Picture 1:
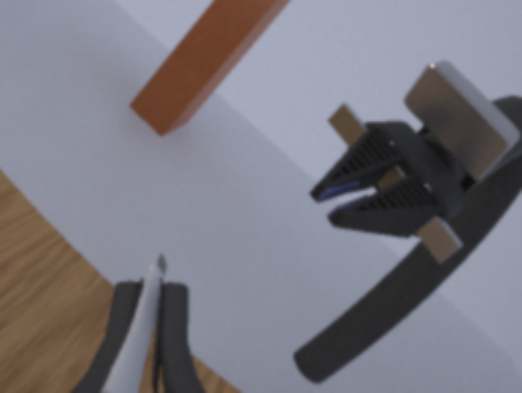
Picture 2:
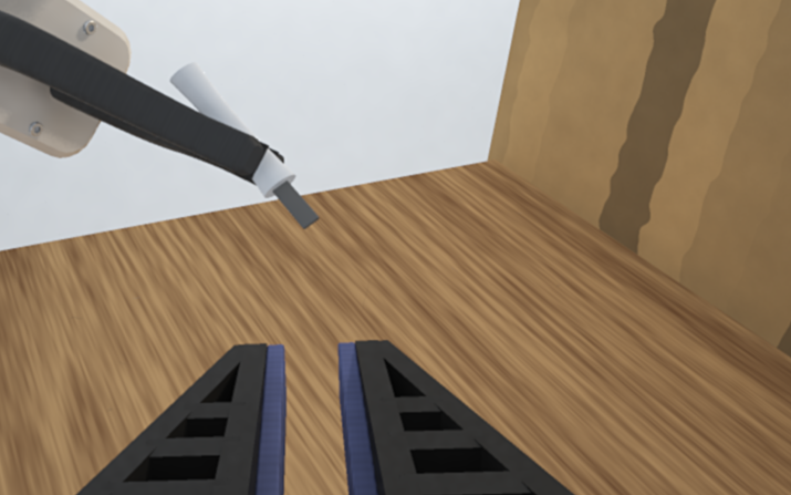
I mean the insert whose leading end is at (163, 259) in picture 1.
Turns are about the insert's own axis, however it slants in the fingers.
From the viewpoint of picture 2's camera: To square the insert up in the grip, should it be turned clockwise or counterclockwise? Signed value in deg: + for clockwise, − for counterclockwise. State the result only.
-19
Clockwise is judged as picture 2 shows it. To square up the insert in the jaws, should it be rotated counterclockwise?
yes
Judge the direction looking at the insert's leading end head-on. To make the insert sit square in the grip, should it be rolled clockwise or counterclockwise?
counterclockwise
